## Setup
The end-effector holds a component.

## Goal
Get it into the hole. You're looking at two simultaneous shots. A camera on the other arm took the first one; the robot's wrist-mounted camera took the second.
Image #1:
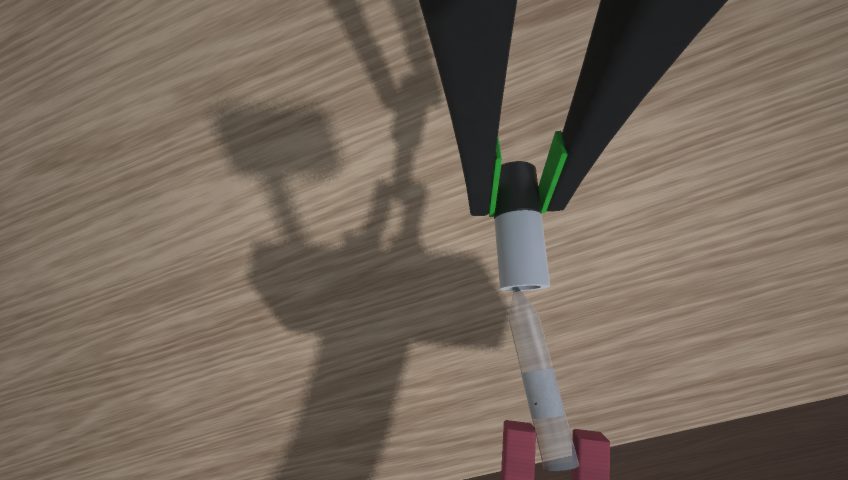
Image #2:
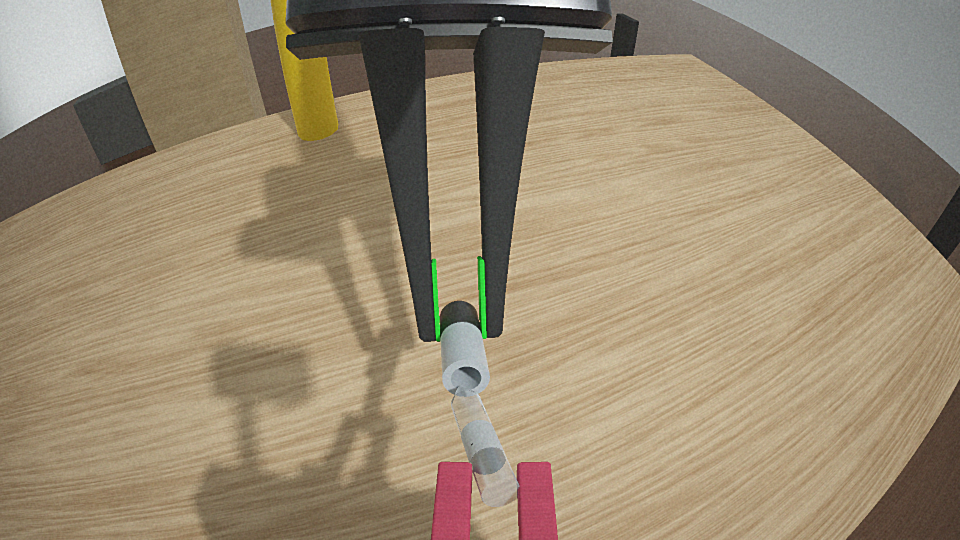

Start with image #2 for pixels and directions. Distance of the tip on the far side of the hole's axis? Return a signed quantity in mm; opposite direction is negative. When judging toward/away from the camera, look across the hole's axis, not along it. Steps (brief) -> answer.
Image #2: tip at x=460, y=389, hole at x=466, y=378
Image #1: tip at x=516, y=290, hole at x=524, y=287
Let g be the gap along the axis, d the offset away from image #2's camera, and s the offset to the right in image #2
s ≈ -2.3 mm
In image #2 it looks 3.4 mm out along the axis: 0.61 g + 0.79 d + 0.01 s = 3.4
In image #1 it looks 0.9 mm out along the axis: 0.99 g + 0.13 d + 0.02 s = 0.9
Solving: g = 0.4 mm, d = 4.0 mm
So: 4.0
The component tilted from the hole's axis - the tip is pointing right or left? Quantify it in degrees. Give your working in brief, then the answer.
Tip at x=460, y=389
50 mm back along its center line: x=497, y=484
If it were straight, that would be at x=473, y=502
The difference has a component of 25.5 px right
At about 3.81 px/mm, that's 25.5 / 3.81 = 6.7 mm
Its tail end leans asin(6.7 / 50) = 8° that way, so its tip points left
So: left, 8 degrees
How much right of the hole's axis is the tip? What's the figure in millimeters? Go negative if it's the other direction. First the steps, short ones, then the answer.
Tip at x=460, y=389, hole at x=466, y=378
Gap along the axis ≈ 0.4 mm
Pushed straight in, it lands at x=460, y=388
Its miss has a component of 6.5 px left
Scale that way ≈ 2.85 px/mm
Offset = 6.5 / 2.85 = 2.3 mm
So: -2.3
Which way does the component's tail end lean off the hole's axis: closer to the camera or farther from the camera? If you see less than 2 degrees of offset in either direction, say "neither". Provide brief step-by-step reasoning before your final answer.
If it were straight, the component would be seen about 39° from end-on
It's seen about 33° from end-on
Its tail end leans 39 - 33 = 6° closer to the camera, so its tip points farther from the camera
So: closer
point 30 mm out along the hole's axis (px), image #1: x=534, y=381
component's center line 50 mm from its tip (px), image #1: x=557, y=452
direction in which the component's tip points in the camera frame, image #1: [-0.14, -0.91, 0.40]
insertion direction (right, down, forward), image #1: [-0.03, -0.96, 0.27]
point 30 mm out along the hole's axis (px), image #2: x=473, y=439
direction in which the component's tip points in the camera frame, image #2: [-0.23, -0.25, 0.94]
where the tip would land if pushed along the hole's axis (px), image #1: x=516, y=289
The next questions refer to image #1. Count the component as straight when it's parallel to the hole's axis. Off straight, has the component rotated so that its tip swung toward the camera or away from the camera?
Away from the camera
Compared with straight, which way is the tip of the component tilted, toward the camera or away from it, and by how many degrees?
Away from the camera, 6°
